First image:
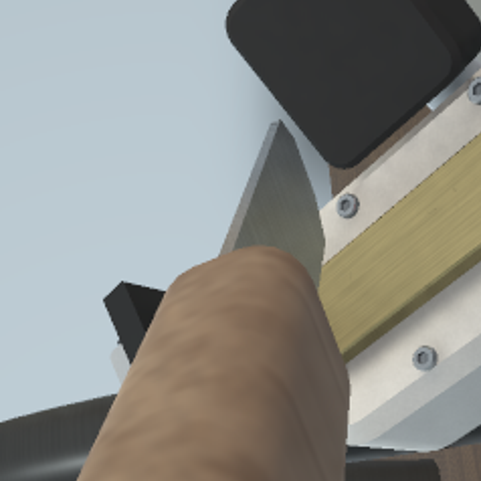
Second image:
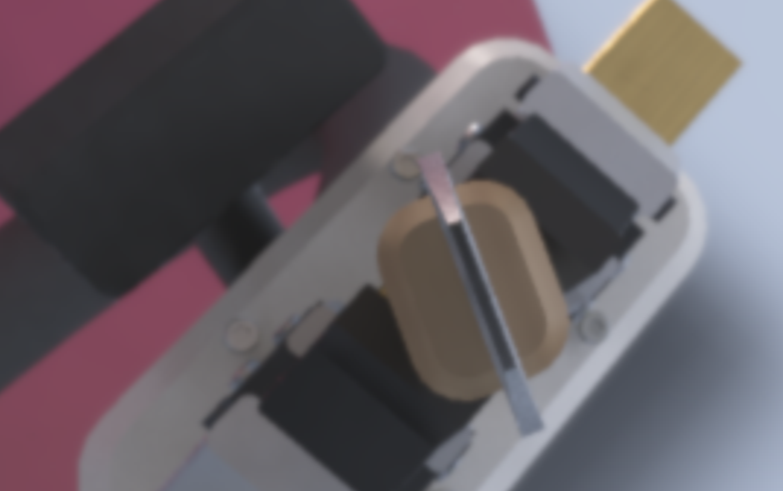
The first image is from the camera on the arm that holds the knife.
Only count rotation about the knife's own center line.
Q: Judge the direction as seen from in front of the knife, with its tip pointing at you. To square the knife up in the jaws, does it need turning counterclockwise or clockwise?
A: counterclockwise

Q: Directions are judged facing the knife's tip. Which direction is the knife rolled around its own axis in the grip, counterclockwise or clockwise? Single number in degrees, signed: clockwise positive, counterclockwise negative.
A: +28

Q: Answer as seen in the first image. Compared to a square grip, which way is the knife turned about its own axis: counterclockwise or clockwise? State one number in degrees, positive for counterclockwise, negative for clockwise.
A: +28

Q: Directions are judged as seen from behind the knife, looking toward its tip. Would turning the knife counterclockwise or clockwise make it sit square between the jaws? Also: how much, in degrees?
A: clockwise, 28°
